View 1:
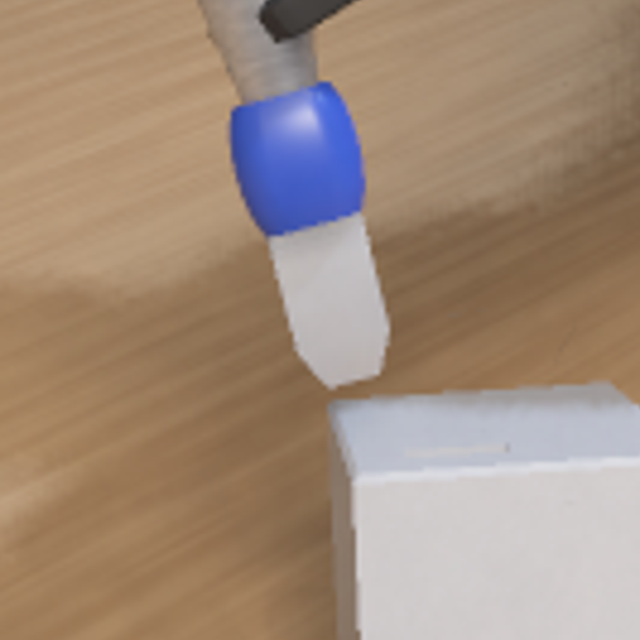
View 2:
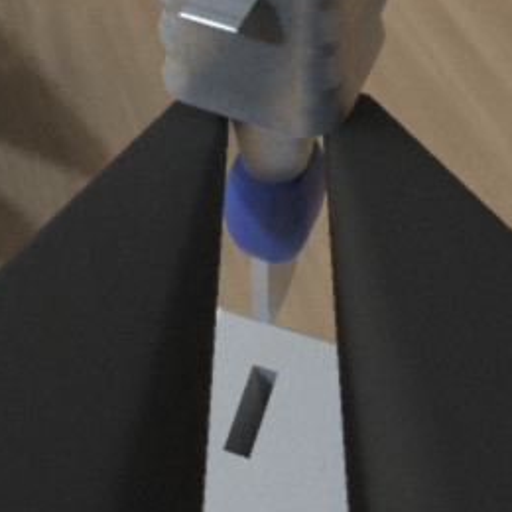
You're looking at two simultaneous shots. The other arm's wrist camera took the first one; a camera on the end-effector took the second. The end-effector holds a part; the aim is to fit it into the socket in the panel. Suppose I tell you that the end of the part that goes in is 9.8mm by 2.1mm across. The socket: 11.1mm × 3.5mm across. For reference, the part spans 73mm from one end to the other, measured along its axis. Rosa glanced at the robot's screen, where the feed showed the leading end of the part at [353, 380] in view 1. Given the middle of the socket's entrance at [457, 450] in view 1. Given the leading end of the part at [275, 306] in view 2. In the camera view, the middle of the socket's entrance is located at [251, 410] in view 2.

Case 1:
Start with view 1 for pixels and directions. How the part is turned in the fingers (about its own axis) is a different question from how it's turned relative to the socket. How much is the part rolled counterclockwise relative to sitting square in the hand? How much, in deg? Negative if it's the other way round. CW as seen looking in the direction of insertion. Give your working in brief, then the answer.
Across its leading end, its midline runs from [328, 387] to [379, 373]
Square in the fingers, that would run from [330, 388] to [377, 372]
So it's rolled about 23° clockwise
=> -23
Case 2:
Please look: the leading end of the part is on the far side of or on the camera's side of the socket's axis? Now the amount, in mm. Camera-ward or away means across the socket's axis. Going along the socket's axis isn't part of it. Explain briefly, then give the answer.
View 1: leading end at [353, 380], socket at [457, 450]
View 2: leading end at [275, 306], socket at [251, 410]
Let g be the gap along the axis, d the offset away from view 1's camera, and s the offset to the right in view 1
s ≈ -10.6 mm
In view 1 it looks 7.7 mm out along the axis: 0.98 g + 0.21 d + 0.01 s = 7.7
In view 2 it looks 6.6 mm across the axis (right is positive): 0.74 d - 0.67 s = 6.6
Solving: g = 8.1 mm, d = -0.7 mm
=> 0.7 mm to the camera's side
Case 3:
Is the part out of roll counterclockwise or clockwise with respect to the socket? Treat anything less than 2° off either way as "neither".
Clockwise
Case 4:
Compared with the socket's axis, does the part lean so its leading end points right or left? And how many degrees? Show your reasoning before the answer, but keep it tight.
Leading end at [353, 380]
30 mm back along its center line: [278, 84]
If it were straight, that would be at [339, 74]
The difference has a component of 62.2 px left
At about 10.13 px/mm, that's 62.2 / 10.13 = 6.1 mm
Its rear end leans asin(6.1 / 30) = 12° that way, so its leading end points right
=> 12° right
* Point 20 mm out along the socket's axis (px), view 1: [452, 256]
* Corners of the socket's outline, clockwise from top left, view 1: [403, 451], [507, 444], [512, 450], [407, 457]
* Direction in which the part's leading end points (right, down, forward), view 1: [0.26, 0.91, 0.34]
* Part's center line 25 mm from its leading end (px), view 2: [275, 178]
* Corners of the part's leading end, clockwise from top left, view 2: [279, 287], [288, 291], [271, 326], [262, 323]
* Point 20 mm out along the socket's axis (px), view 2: [233, 349]
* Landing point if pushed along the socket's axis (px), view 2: [281, 332]
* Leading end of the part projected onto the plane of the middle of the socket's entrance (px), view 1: [357, 456]
